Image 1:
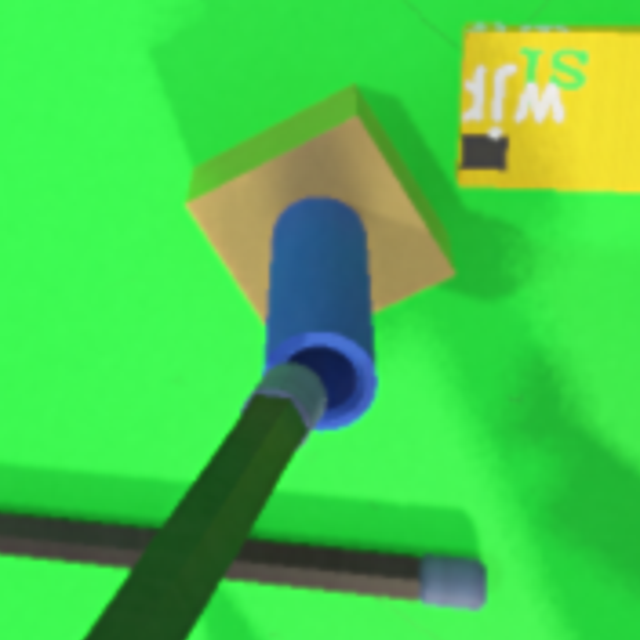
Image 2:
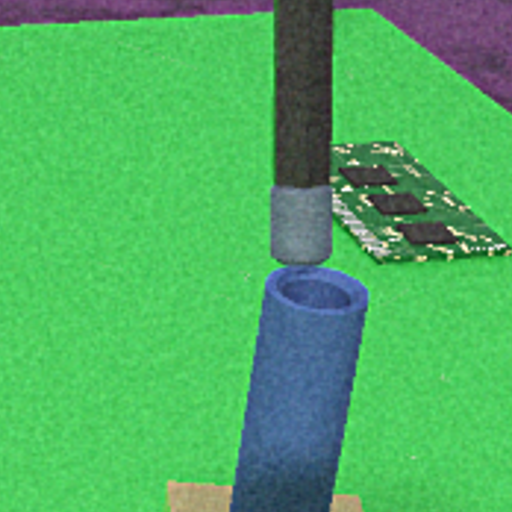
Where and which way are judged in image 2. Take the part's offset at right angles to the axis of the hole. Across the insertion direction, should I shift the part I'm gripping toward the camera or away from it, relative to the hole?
I should shift it toward the camera.
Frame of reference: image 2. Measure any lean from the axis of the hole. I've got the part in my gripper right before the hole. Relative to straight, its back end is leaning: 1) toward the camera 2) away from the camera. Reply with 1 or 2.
2
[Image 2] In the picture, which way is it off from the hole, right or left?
left
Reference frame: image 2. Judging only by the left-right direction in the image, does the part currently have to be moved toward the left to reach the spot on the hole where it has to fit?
No
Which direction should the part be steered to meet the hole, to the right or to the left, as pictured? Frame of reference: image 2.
It should be steered to the right.
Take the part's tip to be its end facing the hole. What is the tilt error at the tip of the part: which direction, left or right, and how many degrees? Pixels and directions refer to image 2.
Right, 8°
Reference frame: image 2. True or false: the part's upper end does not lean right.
true
